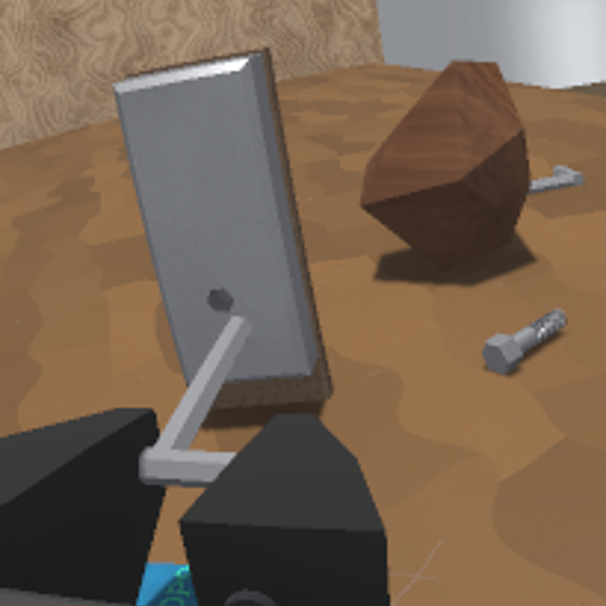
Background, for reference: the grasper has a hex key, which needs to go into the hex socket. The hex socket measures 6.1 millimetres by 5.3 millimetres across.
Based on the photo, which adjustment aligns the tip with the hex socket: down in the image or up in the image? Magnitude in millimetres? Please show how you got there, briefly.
Tip at (239, 327), hex socket at (220, 300)
Gap along the axis ≈ 12.1 mm
Pushed straight in, it lands at (254, 302)
Its miss has a component of 1.4 px down in the image
Scale that way ≈ 4.5 px/mm
Offset = 1.4 / 4.5 = 0.3 mm
Answer: up, 0.3 mm
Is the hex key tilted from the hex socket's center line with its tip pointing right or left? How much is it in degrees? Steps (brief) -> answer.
Tip at (239, 327)
30 mm back along its center line: (194, 407)
If it were straight, that would be at (195, 406)
The difference has a component of 1.2 px left
At about 5.82 px/mm, that's 1.2 / 5.82 = 0.2 mm
Its back end leans asin(0.2 / 30) = 0° that way
Answer: 0°
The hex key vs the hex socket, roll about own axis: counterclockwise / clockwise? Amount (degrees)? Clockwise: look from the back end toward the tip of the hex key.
Unclear from this view: somewhere between 26° clockwise and 3° counterclockwise. I'd look again from closer, or from another side.
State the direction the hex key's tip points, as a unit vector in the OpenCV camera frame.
[0.01, -0.42, 0.91]
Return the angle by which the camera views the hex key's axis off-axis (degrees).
30°
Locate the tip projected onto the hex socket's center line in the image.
(203, 325)
